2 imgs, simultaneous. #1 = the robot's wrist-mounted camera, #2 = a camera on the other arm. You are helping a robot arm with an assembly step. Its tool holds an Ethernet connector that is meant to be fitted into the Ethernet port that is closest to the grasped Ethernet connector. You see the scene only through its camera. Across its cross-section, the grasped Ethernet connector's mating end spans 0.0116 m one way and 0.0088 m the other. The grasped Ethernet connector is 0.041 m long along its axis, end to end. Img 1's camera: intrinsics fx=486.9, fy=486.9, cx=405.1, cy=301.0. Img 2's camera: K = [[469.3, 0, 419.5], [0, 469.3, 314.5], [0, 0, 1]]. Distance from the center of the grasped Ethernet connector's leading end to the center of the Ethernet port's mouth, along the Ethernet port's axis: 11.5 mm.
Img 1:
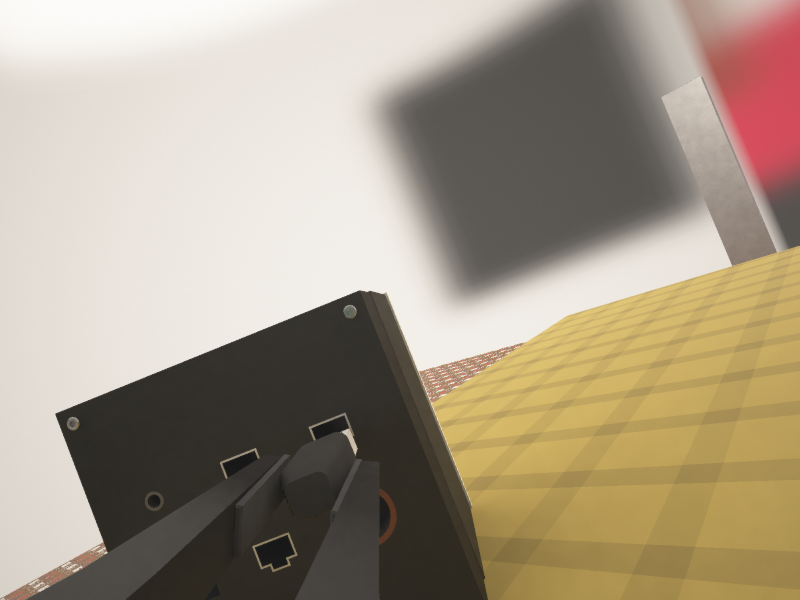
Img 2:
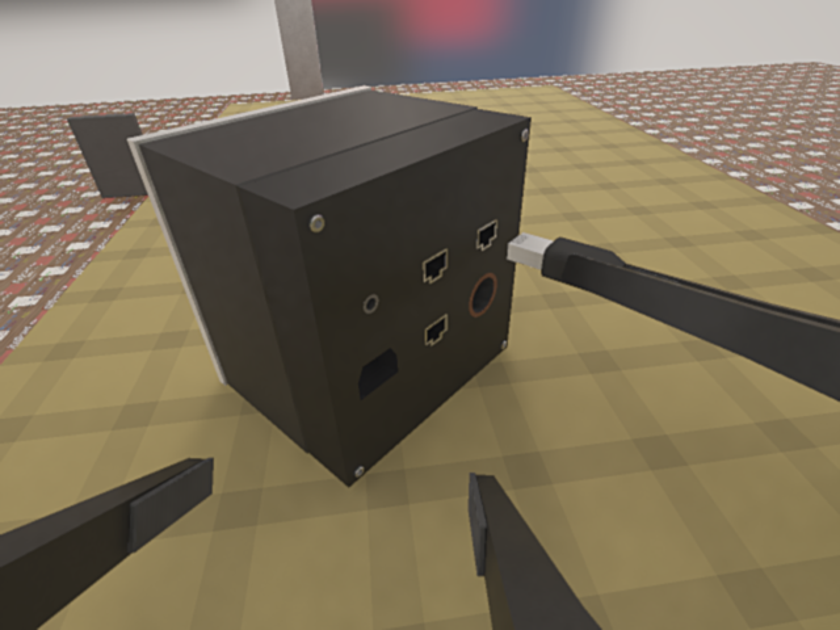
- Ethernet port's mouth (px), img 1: (331, 431)
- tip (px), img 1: (335, 445)
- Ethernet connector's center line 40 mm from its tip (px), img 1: (311, 493)
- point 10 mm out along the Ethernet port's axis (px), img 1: (325, 439)
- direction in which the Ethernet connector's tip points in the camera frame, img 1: [-0.01, 0.03, 1.00]
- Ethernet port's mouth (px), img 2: (487, 233)
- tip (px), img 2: (514, 245)
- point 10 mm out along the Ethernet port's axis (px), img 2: (508, 241)
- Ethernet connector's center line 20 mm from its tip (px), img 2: (562, 259)
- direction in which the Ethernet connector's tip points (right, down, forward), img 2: [-0.78, -0.35, 0.52]
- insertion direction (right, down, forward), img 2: [-0.75, -0.37, 0.55]
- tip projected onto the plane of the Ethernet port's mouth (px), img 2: (490, 237)
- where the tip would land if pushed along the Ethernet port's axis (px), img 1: (342, 435)

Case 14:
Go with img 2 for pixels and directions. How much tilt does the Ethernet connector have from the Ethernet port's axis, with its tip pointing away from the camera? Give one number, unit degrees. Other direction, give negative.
-3

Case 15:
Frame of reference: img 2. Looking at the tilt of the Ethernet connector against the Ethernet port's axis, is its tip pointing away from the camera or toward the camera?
toward

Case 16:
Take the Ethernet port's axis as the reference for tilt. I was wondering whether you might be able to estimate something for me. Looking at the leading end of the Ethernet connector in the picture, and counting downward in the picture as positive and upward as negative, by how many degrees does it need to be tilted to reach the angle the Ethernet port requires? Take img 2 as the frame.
-2°

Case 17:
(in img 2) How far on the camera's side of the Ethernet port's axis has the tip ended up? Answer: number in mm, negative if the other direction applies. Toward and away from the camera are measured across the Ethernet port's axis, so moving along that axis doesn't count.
-4

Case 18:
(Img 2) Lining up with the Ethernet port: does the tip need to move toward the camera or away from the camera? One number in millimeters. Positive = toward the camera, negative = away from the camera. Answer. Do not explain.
4
